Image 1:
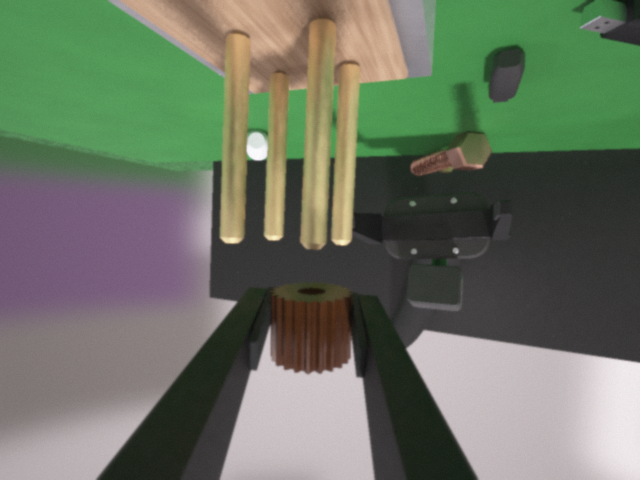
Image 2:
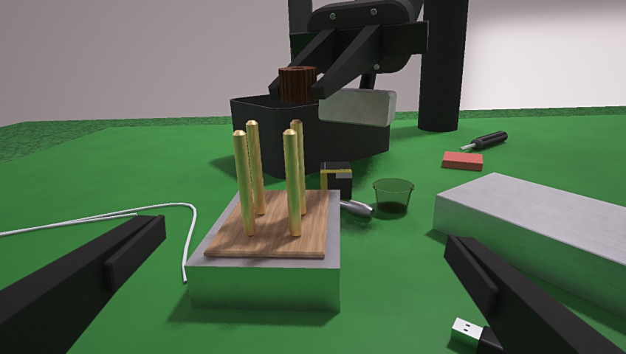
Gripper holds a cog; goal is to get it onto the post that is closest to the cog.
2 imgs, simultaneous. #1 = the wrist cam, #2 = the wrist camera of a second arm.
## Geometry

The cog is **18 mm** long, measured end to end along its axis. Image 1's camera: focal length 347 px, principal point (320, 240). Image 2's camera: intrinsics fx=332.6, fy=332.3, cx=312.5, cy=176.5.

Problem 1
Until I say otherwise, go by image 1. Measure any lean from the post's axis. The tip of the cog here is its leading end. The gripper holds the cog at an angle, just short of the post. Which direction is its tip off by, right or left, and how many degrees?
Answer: Left, 2 degrees
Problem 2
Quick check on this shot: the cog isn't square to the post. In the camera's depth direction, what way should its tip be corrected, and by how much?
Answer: Away from the camera, 3°
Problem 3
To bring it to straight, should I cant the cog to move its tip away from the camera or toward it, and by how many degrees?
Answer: Tip away from the camera, 3°
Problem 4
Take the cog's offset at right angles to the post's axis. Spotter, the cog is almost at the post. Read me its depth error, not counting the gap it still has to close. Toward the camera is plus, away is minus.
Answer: +4.5 mm
